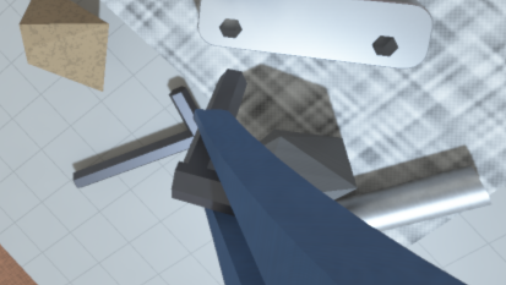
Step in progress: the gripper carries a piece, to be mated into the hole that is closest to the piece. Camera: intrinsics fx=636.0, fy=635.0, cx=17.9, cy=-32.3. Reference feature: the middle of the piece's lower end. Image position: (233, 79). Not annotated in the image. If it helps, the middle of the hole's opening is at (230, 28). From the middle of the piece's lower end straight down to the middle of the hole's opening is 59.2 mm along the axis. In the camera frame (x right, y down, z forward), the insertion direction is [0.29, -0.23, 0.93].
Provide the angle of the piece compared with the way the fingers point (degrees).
26°

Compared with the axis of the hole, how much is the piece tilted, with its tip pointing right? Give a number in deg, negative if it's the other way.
9

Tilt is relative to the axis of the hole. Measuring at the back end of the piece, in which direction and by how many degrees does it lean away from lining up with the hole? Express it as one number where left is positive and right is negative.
+9°

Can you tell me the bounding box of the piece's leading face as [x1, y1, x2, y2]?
[222, 69, 245, 90]

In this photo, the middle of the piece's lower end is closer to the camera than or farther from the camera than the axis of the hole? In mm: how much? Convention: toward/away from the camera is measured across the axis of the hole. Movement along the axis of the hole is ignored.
0.0 mm

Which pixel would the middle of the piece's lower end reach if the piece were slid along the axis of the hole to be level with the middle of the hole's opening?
(230, 28)

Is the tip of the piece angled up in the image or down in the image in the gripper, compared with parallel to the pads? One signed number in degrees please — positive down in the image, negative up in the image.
0

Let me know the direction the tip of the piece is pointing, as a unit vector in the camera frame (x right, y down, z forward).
[0.44, -0.22, 0.87]
